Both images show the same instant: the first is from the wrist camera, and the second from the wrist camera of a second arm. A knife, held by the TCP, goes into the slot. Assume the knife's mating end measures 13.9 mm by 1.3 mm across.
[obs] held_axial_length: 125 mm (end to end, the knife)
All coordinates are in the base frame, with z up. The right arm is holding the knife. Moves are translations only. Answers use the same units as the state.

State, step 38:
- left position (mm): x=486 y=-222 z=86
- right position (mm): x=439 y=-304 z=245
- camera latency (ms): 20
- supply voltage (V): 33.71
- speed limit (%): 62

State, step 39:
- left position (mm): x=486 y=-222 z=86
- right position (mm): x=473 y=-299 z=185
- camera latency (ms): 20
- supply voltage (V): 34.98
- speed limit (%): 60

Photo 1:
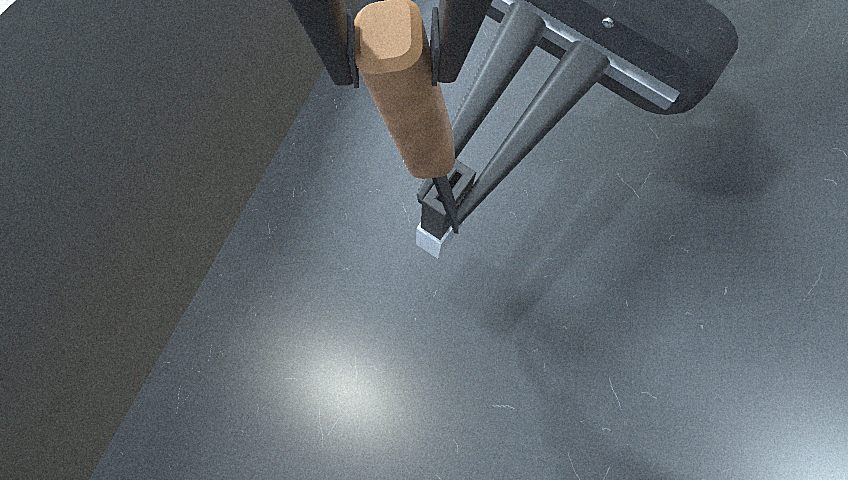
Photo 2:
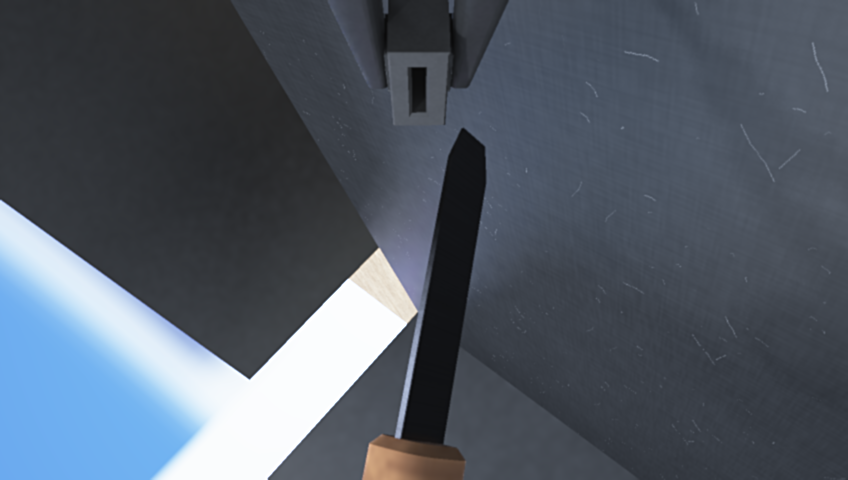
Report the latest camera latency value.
20 ms
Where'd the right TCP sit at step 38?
x=439 y=-304 z=245
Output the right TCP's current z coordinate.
185
